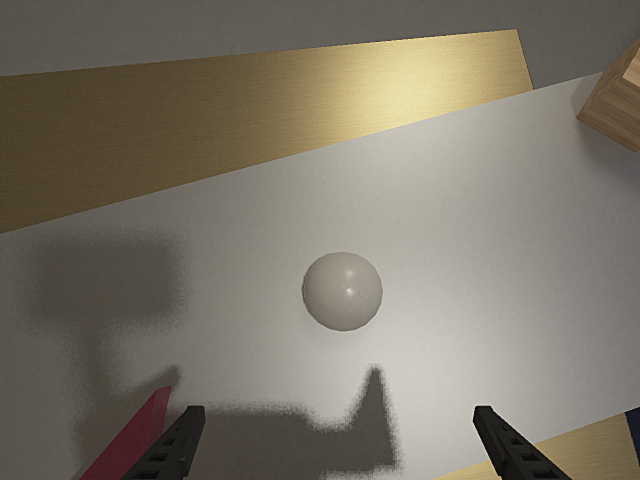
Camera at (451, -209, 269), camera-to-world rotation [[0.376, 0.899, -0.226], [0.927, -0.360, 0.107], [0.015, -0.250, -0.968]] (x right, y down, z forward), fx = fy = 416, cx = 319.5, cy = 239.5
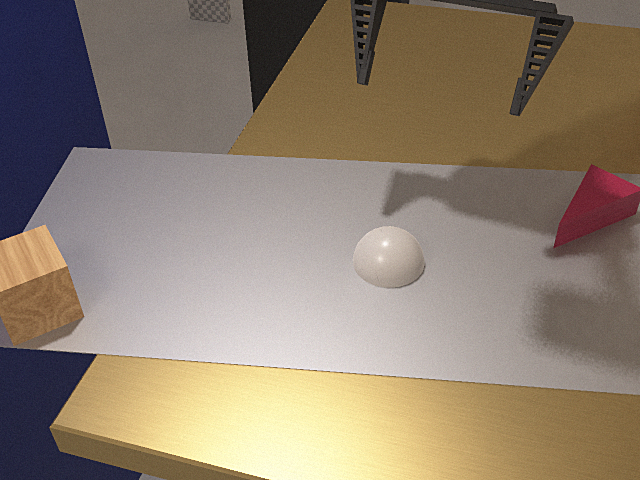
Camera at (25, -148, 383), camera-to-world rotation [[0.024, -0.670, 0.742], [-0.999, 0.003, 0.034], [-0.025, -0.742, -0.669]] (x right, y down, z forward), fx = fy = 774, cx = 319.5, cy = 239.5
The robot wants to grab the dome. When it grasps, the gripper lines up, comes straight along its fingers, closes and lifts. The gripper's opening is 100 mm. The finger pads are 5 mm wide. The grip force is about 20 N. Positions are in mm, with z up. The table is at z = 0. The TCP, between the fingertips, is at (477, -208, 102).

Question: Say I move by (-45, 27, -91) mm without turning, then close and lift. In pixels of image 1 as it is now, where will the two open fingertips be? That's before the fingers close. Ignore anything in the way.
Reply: (261, 300) and (423, 300)

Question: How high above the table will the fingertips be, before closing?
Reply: 11 mm

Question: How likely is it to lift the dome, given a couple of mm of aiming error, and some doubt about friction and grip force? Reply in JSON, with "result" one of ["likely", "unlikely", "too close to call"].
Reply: {"result": "too close to call"}
